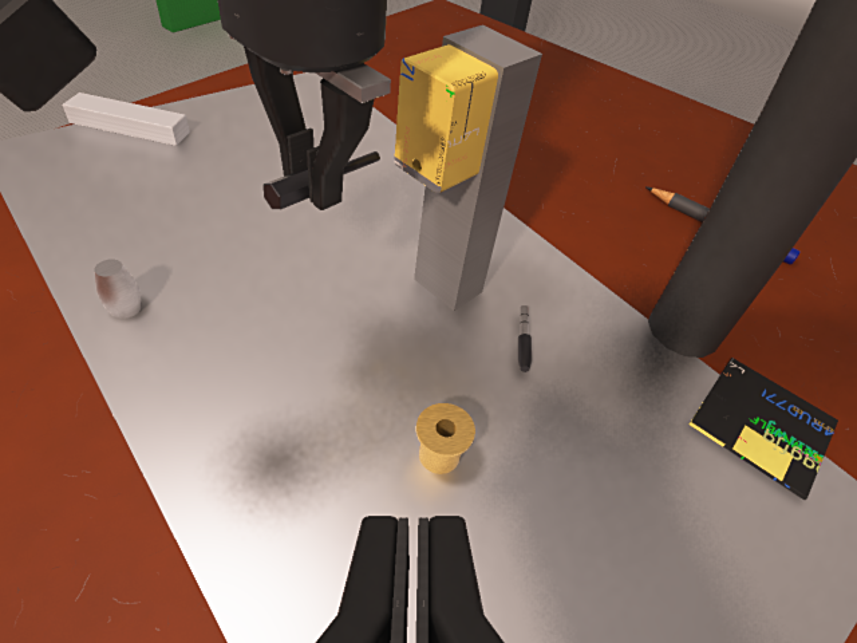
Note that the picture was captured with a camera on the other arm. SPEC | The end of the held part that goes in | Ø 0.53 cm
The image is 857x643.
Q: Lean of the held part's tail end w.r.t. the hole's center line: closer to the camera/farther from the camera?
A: closer

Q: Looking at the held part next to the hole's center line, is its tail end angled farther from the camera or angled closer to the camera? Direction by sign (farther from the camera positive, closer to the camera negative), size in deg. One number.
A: -5

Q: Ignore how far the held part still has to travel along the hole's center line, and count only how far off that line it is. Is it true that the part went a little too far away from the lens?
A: Yes

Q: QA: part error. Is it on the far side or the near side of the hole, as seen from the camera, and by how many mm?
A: Far side, 2.9 mm

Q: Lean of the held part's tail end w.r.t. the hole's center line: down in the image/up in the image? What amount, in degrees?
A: up, 1°

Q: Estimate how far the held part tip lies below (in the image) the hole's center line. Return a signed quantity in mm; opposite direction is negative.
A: -12.7
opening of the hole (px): (416, 165)
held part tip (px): (376, 156)
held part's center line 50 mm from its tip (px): (300, 185)
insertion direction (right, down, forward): [0.71, -0.47, 0.52]
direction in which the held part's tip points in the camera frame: [0.66, -0.45, 0.60]
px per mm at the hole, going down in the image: 1.9

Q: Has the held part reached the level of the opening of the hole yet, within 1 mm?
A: no
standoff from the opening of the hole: 20.2 mm
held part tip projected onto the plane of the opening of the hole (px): (404, 144)
